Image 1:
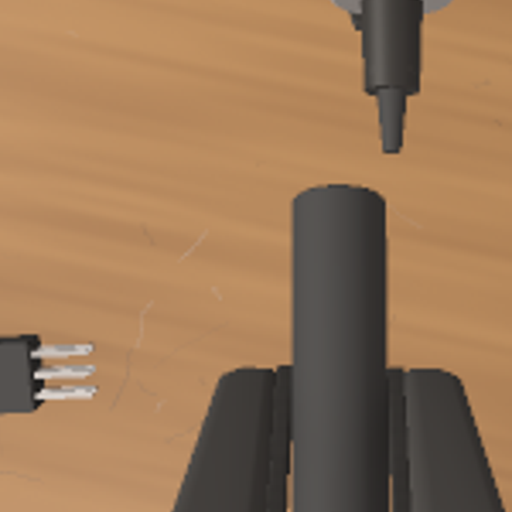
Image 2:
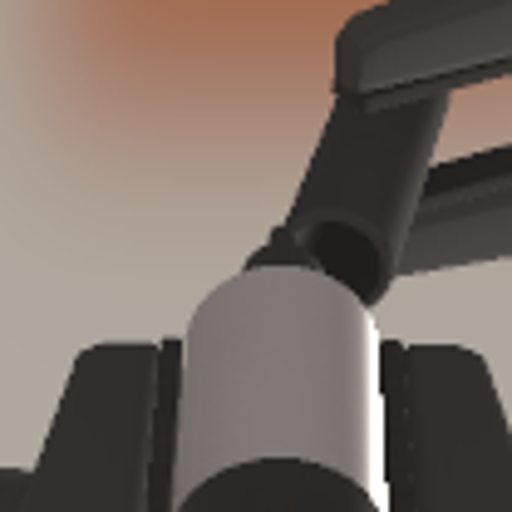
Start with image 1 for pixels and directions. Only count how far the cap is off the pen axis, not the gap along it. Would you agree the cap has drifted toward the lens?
Yes
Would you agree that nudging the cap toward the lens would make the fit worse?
Yes
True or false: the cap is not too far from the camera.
True
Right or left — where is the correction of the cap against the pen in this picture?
Right
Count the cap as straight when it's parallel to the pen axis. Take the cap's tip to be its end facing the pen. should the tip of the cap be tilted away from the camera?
no
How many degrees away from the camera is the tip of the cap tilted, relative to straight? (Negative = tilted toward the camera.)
11°
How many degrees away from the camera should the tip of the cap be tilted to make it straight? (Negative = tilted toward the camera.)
-11°
